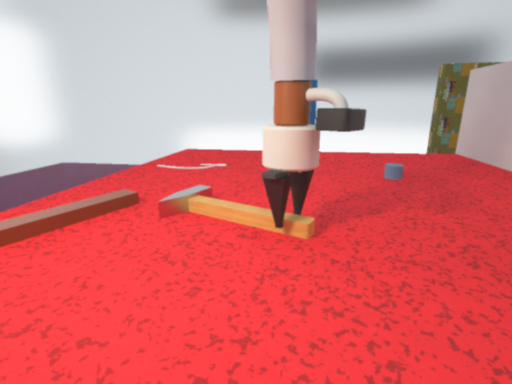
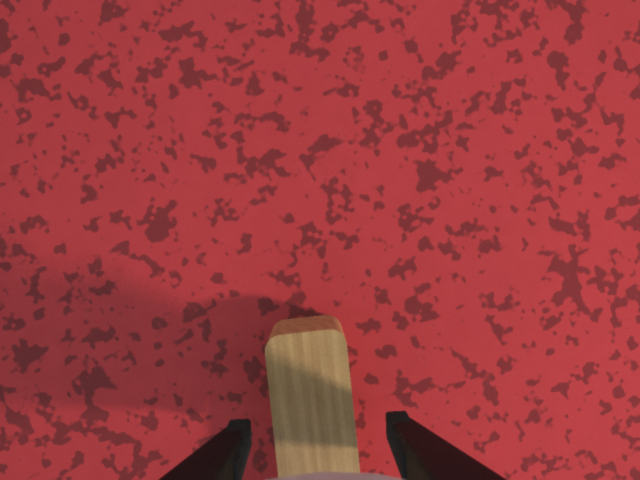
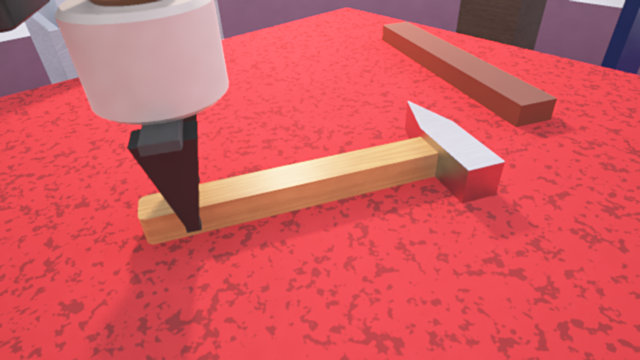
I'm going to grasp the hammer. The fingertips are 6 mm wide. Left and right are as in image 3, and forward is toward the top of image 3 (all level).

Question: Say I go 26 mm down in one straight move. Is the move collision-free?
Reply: No
